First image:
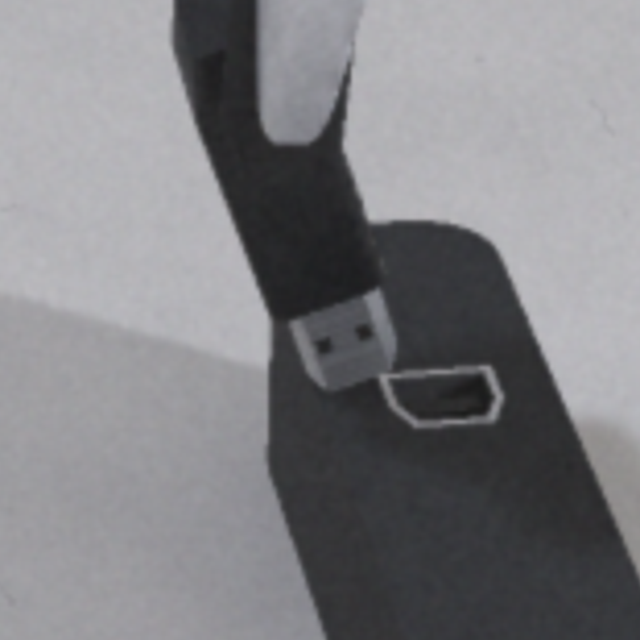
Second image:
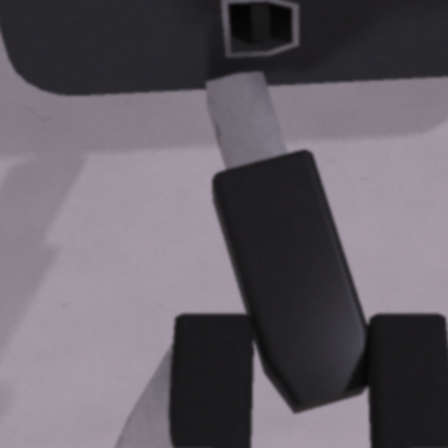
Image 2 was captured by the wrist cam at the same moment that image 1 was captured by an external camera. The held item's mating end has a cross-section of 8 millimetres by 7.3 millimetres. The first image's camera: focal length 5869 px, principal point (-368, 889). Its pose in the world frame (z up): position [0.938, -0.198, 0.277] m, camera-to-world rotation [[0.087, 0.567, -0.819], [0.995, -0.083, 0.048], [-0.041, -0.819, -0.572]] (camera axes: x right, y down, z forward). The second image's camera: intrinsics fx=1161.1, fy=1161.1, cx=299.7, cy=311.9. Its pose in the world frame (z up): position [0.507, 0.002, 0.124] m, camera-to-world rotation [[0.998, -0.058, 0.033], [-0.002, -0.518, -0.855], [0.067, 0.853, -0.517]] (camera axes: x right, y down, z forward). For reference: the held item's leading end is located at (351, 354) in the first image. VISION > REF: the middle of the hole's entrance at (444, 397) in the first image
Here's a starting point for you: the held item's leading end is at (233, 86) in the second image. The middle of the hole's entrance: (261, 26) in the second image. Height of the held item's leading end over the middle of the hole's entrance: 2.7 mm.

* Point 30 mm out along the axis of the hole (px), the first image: (458, 81)
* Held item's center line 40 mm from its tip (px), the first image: (229, 24)
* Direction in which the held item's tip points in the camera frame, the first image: [0.34, 0.60, 0.73]
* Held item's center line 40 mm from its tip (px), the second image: (326, 387)
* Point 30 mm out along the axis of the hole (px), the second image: (274, 227)
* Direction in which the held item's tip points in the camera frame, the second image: [-0.29, -0.94, 0.19]
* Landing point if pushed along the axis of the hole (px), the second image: (233, 70)
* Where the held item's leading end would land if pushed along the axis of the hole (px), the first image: (350, 382)

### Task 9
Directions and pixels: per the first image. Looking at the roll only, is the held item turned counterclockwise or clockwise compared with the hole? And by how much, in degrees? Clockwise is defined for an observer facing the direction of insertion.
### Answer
0°

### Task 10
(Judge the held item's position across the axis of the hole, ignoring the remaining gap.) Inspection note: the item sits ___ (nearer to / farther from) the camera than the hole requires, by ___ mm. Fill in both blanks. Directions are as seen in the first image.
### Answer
Farther from, 2.2 mm

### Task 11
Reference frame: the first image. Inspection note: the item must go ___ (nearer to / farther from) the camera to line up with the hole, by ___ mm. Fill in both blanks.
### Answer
Nearer to, 2.2 mm

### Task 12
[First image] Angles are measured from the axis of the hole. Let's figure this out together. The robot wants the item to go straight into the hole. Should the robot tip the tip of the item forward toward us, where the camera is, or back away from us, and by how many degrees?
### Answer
Forward toward us, 17 degrees.

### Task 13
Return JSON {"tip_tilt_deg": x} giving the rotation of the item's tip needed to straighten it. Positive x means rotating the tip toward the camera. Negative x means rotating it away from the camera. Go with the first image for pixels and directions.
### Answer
{"tip_tilt_deg": 17}

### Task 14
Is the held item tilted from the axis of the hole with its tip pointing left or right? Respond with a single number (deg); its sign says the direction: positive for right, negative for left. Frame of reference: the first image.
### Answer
+15

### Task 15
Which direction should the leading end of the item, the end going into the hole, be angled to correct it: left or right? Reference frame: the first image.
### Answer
left

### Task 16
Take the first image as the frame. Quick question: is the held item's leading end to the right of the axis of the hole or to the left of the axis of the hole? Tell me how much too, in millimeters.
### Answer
Left, 8.0 mm

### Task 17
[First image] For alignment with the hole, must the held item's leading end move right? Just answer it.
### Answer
Yes

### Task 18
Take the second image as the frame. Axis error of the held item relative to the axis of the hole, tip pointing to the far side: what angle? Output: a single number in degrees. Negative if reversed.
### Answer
-19

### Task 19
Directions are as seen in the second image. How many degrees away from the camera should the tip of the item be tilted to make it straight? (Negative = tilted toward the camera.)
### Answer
19°

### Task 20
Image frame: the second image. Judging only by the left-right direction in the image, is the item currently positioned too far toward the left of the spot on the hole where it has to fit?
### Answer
Yes

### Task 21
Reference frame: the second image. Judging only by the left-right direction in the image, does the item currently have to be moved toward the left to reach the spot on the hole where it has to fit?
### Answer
No
